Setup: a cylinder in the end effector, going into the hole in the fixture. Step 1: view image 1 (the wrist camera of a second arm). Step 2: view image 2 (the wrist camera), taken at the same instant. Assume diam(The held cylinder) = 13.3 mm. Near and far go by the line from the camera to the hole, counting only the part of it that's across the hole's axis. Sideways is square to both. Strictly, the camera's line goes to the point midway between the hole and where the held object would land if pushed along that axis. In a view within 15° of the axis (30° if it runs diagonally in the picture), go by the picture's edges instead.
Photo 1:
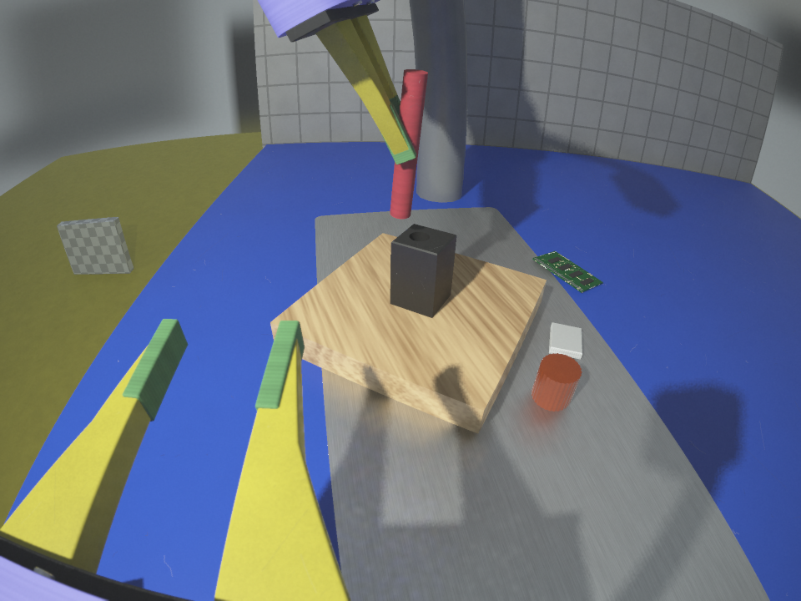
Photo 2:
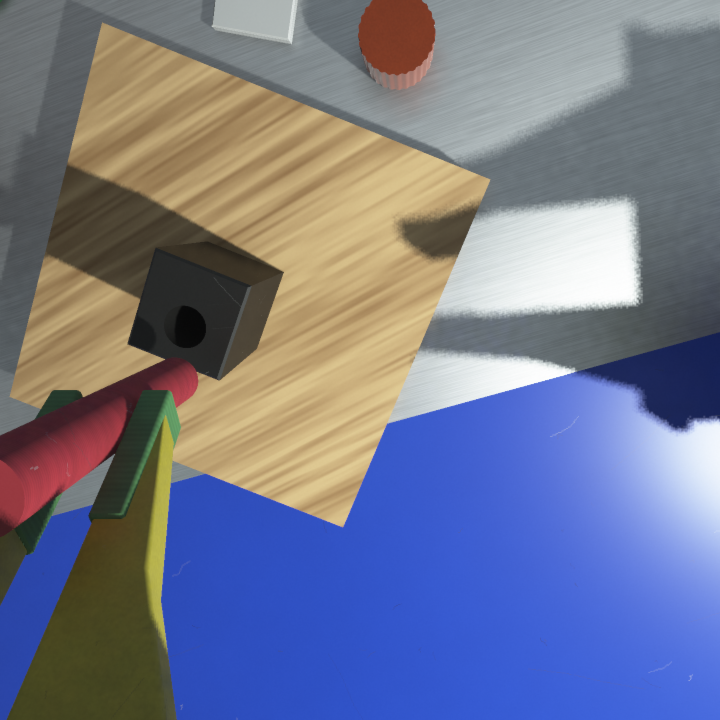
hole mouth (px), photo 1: (419, 236)
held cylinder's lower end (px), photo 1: (400, 213)
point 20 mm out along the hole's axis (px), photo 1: (420, 208)
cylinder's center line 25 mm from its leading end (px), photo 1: (404, 178)
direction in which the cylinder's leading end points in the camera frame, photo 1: [-0.09, 0.76, 0.65]
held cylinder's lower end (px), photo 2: (175, 379)
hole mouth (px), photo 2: (185, 327)
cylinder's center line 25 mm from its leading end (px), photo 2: (144, 398)
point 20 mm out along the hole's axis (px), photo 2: (159, 339)
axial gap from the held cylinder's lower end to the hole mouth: 16.5 mm
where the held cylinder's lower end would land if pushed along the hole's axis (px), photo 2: (195, 366)
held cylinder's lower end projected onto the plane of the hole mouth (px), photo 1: (399, 236)

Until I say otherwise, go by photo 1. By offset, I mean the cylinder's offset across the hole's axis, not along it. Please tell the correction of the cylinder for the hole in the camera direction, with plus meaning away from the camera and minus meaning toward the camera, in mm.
+1.2 mm

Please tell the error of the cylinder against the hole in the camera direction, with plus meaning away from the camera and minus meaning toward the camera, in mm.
-1.2 mm

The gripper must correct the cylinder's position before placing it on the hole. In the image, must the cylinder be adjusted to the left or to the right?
To the right

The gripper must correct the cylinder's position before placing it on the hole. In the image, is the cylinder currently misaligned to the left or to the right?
To the left

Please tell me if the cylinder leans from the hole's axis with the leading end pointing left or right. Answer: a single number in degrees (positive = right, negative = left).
-4.2

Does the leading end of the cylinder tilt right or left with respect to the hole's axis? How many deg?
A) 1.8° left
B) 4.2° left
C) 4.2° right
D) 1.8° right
B

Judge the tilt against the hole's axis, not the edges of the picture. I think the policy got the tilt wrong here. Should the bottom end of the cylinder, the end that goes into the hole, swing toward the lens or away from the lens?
toward
